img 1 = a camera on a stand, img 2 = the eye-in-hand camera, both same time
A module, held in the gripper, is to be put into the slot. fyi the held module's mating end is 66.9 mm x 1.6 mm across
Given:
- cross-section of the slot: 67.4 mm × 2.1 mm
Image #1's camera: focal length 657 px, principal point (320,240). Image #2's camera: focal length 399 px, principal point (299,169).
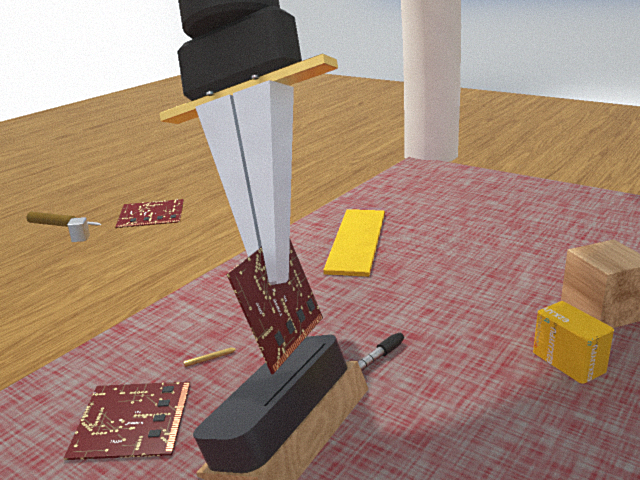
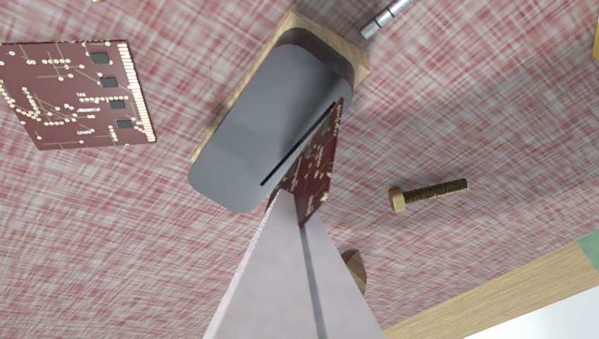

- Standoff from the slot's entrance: 13 mm
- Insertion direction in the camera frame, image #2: [0.15, -0.61, 0.78]
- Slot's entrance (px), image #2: (294,148)
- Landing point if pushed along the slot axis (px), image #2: (307,135)

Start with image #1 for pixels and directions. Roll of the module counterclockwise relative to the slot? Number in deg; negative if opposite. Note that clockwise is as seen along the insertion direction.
5.9

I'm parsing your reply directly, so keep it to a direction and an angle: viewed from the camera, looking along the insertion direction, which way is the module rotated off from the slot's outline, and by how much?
counterclockwise 5.9°

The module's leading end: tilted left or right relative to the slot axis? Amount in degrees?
0.7° right

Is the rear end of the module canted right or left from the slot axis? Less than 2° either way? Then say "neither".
neither
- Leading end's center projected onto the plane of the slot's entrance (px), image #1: (306,363)
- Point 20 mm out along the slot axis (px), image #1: (284,343)
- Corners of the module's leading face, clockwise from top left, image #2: (339,98), (342,100), (274,192), (272,191)
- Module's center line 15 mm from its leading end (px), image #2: (298,170)
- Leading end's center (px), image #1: (299,344)
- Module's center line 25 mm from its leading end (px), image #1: (283,307)
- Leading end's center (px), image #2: (303,150)
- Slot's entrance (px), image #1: (297,372)

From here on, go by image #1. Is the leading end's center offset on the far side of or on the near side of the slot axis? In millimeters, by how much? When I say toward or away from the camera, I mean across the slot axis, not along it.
7 mm to the far side
